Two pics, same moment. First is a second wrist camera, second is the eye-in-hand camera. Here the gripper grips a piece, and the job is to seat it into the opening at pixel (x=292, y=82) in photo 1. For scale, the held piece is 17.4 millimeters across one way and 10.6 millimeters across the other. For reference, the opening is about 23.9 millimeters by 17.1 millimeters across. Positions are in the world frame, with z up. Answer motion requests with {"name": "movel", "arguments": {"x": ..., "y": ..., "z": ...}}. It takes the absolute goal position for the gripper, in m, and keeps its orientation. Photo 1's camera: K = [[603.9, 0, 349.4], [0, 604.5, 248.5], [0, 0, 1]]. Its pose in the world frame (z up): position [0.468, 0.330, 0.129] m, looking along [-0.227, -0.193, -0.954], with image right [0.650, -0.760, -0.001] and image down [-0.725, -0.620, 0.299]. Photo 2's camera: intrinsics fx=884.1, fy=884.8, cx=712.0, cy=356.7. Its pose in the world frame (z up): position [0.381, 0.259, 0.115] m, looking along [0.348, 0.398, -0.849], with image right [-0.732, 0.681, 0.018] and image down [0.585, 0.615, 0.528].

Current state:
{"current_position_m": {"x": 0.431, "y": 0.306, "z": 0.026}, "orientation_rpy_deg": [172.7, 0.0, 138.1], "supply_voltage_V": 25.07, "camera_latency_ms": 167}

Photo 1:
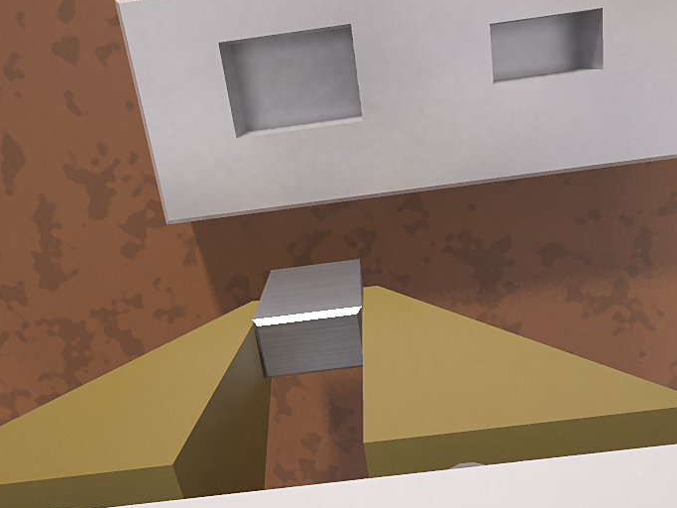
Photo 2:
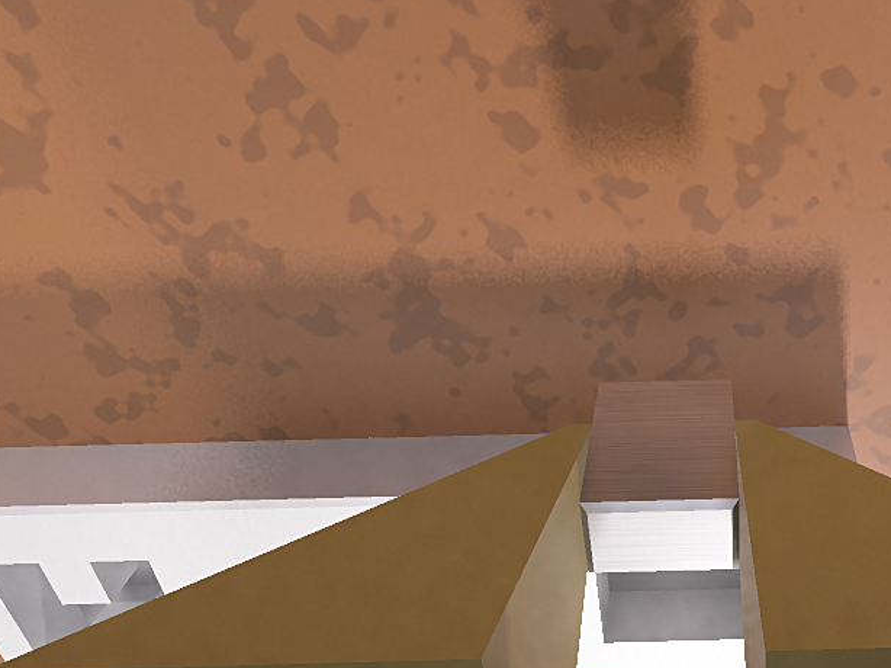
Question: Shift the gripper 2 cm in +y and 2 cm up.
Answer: {"name": "movel", "arguments": {"x": 0.431, "y": 0.326, "z": 0.046}}
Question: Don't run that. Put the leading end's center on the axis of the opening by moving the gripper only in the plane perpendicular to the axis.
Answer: {"name": "movel", "arguments": {"x": 0.458, "y": 0.335, "z": 0.026}}
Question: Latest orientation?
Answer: [172.7, 0.0, 138.1]
